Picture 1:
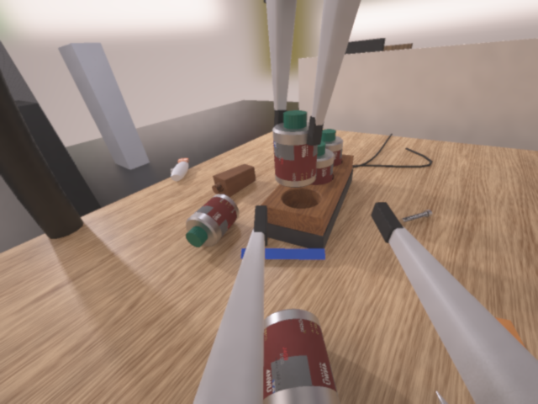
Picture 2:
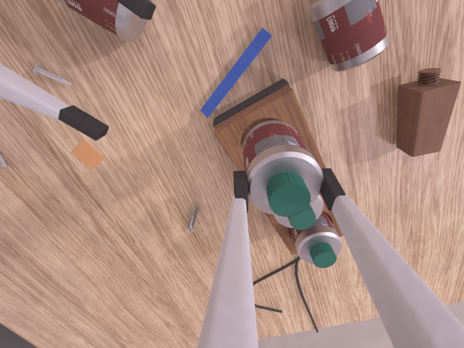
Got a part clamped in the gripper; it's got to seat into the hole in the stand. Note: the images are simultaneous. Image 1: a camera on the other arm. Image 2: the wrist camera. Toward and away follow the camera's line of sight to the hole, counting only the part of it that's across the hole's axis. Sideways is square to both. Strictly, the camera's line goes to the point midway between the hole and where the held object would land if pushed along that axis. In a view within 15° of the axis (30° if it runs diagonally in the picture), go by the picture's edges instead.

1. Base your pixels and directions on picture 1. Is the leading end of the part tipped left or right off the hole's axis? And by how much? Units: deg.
left, 1.4 degrees

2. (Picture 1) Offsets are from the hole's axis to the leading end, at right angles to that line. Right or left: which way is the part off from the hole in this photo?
It's off to the left.

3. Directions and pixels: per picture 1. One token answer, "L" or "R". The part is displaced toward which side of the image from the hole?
L

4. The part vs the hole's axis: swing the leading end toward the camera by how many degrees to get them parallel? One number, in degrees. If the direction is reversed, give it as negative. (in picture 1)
-0.5

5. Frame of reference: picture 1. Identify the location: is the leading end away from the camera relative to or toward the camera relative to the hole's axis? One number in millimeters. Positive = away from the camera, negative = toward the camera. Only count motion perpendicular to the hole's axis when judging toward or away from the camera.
-5.7

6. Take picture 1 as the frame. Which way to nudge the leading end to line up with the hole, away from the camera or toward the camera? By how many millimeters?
away, 5.7 mm
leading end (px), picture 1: [295, 178]
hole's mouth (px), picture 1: [301, 197]
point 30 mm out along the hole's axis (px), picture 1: [301, 173]
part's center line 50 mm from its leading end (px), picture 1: [295, 131]
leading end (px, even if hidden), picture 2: [270, 147]
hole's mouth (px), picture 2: [265, 144]
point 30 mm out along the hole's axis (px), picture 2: [271, 159]
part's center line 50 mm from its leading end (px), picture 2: [283, 183]
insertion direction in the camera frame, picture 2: [-0.01, -0.49, 0.87]
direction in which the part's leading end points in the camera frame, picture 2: [0.00, -0.52, 0.86]
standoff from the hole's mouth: 26.6 mm
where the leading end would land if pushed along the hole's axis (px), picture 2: [266, 134]
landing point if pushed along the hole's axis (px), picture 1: [295, 199]

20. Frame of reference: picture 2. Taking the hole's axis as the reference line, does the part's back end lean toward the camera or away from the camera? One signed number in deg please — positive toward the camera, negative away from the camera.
-1.0
